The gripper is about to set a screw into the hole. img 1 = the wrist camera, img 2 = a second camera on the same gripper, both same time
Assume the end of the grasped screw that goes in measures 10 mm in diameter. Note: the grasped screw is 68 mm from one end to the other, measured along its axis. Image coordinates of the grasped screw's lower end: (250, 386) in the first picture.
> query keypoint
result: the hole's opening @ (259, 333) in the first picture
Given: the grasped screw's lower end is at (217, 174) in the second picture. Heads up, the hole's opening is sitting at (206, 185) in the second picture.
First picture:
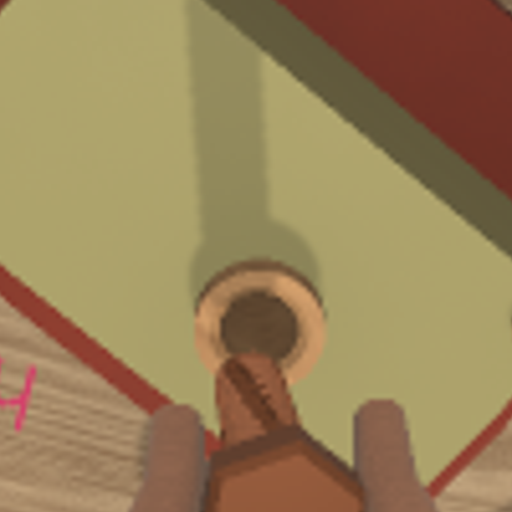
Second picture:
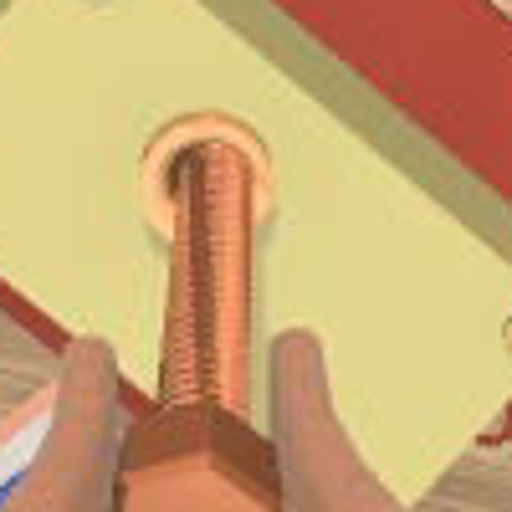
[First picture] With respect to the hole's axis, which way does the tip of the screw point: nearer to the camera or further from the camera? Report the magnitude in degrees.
Further, 11°
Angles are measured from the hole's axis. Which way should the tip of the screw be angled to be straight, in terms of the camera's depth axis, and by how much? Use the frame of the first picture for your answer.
Toward the camera, 11°
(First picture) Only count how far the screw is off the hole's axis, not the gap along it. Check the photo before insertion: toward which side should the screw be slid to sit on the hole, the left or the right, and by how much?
The right, 1.3 mm
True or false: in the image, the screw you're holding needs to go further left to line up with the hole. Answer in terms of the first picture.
False
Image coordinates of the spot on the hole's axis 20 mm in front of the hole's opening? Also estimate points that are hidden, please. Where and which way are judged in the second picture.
(208, 237)
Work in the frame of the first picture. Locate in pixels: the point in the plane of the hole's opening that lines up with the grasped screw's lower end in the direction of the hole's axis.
(250, 362)
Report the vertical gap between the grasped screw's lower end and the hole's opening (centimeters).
0.86 cm
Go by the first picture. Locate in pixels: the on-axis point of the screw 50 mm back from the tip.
(273, 482)
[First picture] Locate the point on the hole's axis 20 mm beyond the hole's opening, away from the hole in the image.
(259, 388)
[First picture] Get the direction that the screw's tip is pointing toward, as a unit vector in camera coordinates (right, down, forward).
[-0.11, 0.05, 0.99]
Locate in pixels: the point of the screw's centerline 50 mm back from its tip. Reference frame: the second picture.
(200, 414)
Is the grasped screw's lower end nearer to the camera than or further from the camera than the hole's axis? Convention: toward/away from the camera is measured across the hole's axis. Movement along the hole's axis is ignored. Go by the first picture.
Further
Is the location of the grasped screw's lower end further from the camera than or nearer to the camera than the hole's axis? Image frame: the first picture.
Further
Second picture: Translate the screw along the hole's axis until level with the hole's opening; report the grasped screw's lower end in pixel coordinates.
(215, 154)
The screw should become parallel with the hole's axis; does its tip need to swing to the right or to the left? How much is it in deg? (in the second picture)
Left, 4°
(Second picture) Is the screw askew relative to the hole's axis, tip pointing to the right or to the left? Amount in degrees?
Right, 4°
